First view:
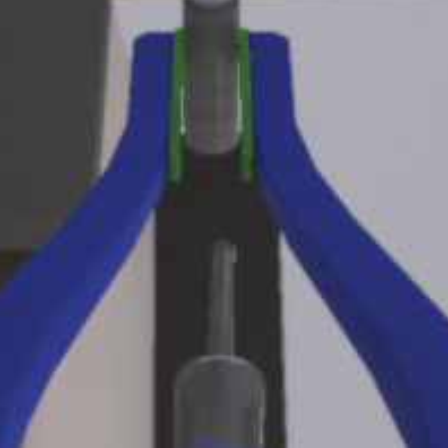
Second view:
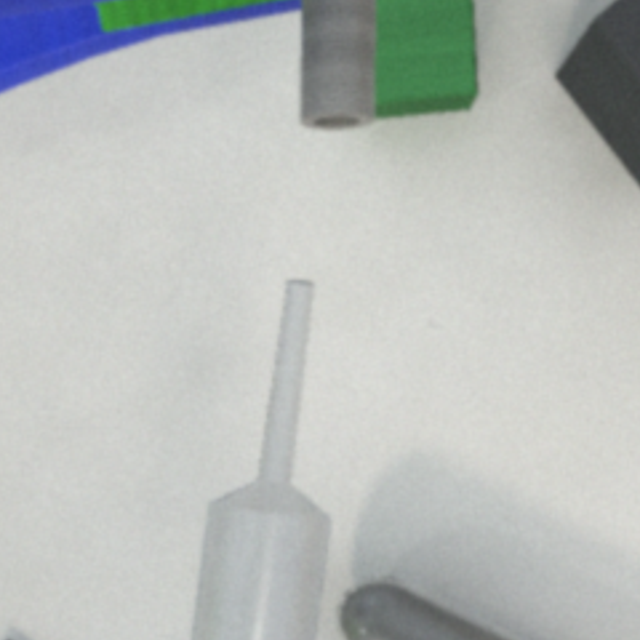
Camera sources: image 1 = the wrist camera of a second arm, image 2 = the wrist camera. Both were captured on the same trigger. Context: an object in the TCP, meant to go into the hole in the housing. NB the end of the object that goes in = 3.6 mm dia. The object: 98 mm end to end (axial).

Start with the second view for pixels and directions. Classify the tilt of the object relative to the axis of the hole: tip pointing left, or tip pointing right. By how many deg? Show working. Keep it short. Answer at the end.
Tip at x=300, y=281
30 mm back along its center line: x=262, y=570
If it were straight, that would be at x=296, y=572
The difference has a component of 34.8 px left
At about 9.43 px/mm, that's 34.8 / 9.43 = 3.7 mm
Its tail end leans asin(3.7 / 30) = 7° that way, so its tip points right
=> 7° right
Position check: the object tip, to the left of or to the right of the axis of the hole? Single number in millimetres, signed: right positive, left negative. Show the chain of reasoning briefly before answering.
Tip at x=300, y=281, hole at x=336, y=121
Gap along the axis ≈ 16.1 mm
Pushed straight in, it lands at x=303, y=118
Its miss has a component of 33.8 px left
Scale that way ≈ 9.87 px/mm
Offset = 33.8 / 9.87 = 3.4 mm
=> -3.4
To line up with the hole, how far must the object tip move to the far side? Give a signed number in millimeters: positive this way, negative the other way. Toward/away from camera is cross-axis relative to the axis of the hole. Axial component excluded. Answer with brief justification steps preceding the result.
The second view: tip at x=300, y=281, hole at x=336, y=121
The first view: tip at x=223, y=246, hole at x=211, y=138
Let g be the gap along the axis, d the offset away from the second view's camera, and s the offset to the right in the second view
s ≈ -3.4 mm
In the second view it looks 15.3 mm out along the axis: 0.98 g + 0.22 d = 15.3
In the first view it looks 1.8 mm across the axis (right is positive): -1.0 d + 0.05 s = 1.8
Solving: g = 16.1 mm, d = -2.0 mm
=> 2.0
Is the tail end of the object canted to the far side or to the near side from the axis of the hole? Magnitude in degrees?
1° to the far side
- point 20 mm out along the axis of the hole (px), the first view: x=211, y=252
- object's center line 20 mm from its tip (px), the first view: x=220, y=362
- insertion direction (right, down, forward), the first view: [0.00, -0.88, -0.48]
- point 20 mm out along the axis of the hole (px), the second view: x=333, y=322
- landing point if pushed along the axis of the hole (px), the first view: x=224, y=152
